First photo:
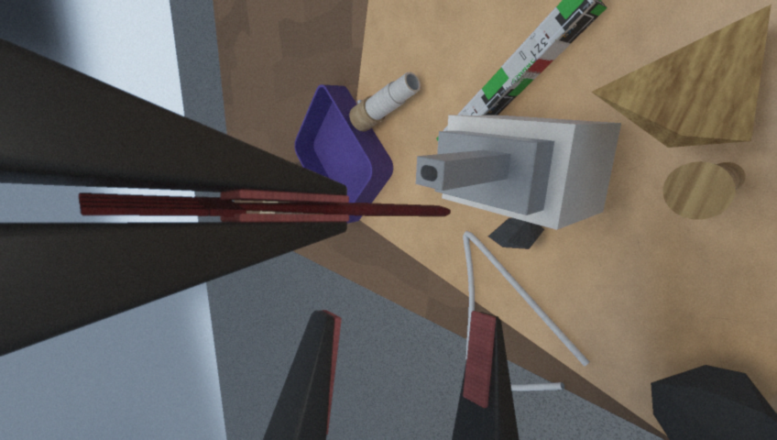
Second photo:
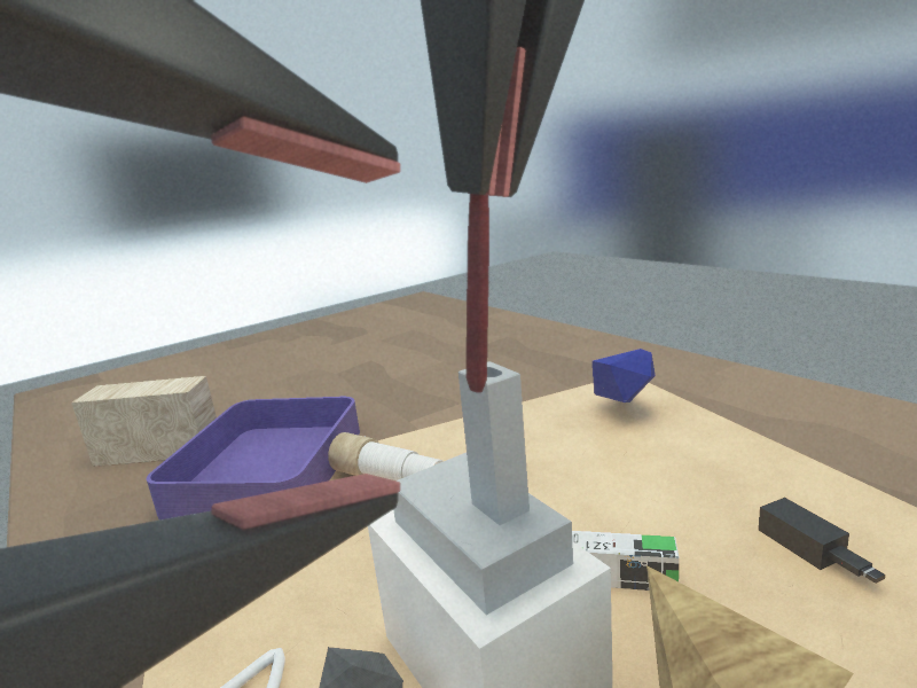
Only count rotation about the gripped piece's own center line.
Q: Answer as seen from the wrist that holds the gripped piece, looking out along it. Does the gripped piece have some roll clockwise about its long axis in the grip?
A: yes
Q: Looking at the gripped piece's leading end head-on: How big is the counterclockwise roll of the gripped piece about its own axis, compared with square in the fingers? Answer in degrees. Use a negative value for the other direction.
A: 14
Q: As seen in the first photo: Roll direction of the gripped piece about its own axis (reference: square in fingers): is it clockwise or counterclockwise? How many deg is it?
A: clockwise, 14°
